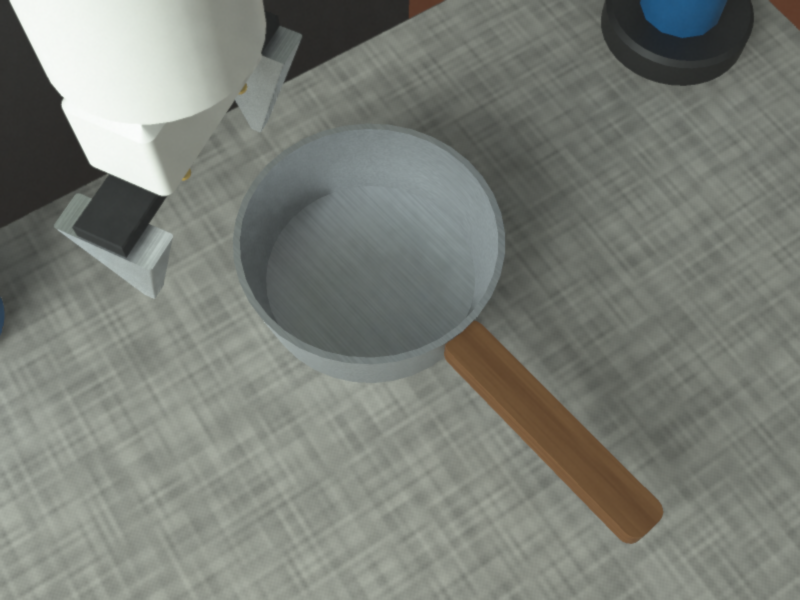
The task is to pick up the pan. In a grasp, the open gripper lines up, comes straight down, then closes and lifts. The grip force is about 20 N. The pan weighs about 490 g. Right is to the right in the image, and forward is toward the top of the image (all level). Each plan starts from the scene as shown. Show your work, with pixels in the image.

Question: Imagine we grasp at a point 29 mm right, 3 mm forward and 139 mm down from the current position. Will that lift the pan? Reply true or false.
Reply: Open fingertips: (284, 406) and (349, 287)
Their height above the table: 53 mm
Way in: clear.
Between the pads: nothing. They close 5 mm short of it.
Answer: false

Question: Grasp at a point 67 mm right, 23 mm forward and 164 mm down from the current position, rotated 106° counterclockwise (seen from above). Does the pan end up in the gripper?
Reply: Open fingertips: (331, 318) and (463, 338)
Their height above the table: 28 mm
Way in: a finger hits the pan at (466, 326).
Answer: No
